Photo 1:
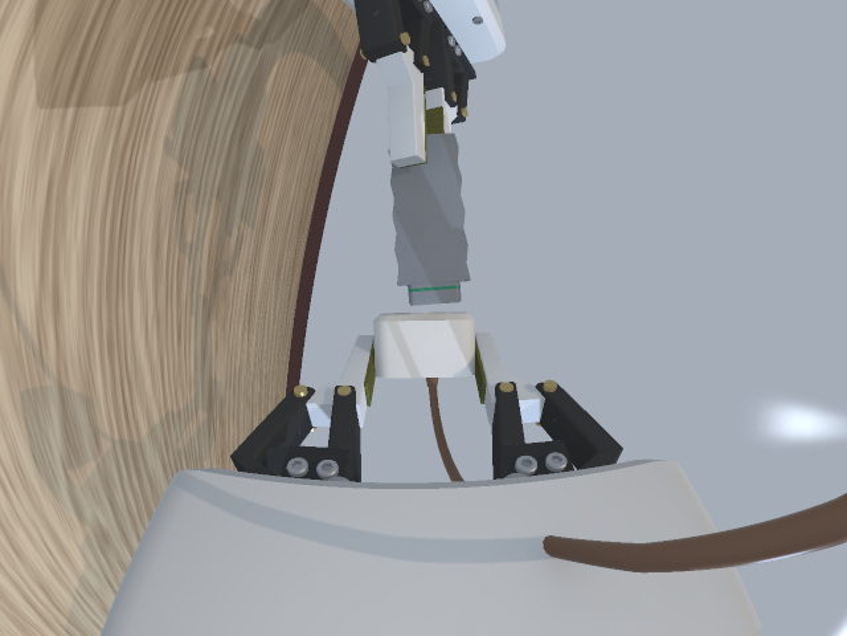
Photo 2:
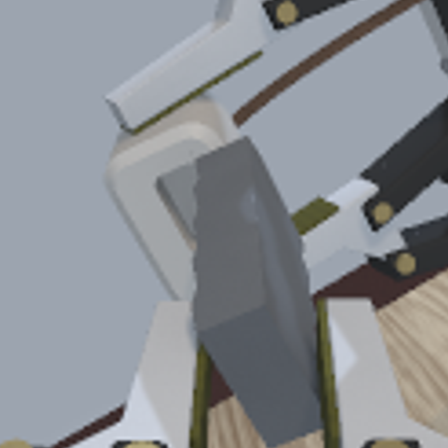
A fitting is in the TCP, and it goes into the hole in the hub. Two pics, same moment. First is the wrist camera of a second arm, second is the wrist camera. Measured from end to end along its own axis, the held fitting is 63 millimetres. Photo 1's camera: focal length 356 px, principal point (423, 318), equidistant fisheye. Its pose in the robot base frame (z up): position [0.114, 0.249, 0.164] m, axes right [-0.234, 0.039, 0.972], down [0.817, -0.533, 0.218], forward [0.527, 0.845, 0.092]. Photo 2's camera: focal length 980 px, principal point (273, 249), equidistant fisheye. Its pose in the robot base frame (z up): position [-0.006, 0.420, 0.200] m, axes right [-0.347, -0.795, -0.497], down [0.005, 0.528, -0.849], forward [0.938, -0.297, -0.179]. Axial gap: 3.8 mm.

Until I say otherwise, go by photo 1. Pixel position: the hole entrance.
(431, 313)

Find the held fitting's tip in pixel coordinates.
(435, 303)

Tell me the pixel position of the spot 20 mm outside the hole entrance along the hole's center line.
(430, 262)

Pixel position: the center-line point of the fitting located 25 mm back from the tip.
(430, 234)

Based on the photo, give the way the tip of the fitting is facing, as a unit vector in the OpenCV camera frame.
[0.07, 0.99, 0.07]

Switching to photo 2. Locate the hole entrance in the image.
(195, 209)

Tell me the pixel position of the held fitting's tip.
(248, 185)

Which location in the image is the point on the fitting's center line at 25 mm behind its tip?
(254, 249)

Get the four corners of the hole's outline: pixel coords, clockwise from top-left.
(150, 180), (196, 158), (238, 237), (193, 256)

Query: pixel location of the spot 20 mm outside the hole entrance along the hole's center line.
(188, 255)

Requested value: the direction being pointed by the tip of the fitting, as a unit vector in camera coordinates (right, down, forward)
[-0.06, -0.49, 0.87]

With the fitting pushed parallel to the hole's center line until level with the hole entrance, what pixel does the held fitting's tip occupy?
(249, 178)

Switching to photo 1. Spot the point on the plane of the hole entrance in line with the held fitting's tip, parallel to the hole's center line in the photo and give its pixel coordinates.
(435, 314)

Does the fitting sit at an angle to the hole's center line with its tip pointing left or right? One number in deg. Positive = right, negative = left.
3

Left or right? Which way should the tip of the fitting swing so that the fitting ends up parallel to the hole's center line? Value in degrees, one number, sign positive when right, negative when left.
-3

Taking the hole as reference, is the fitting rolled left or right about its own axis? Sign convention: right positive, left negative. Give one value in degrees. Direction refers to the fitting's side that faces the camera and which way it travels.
-1

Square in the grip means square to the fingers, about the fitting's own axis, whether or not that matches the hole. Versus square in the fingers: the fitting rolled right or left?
right

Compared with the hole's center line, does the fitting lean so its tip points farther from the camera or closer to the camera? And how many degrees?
2° farther

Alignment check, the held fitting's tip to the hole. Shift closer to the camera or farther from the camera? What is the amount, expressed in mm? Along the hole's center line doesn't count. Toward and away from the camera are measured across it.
12.8 mm farther

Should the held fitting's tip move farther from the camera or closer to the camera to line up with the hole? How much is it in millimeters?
12.8 mm farther

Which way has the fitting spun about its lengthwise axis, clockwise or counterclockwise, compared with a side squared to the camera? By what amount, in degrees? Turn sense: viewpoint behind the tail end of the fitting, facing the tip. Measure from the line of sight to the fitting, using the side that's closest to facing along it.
1° counterclockwise

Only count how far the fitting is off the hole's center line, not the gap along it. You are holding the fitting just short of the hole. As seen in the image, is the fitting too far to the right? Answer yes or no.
Yes

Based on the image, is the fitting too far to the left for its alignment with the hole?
No

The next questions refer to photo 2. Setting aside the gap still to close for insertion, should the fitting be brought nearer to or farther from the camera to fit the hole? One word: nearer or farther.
farther

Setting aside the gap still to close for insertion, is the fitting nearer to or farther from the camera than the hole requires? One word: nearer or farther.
nearer
